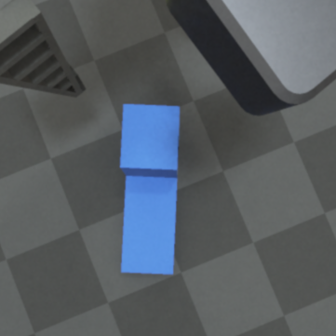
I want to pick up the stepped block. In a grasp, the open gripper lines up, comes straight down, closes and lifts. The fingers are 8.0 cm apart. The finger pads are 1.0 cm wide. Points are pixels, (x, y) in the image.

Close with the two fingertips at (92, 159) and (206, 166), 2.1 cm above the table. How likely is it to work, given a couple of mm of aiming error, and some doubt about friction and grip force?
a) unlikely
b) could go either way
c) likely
c
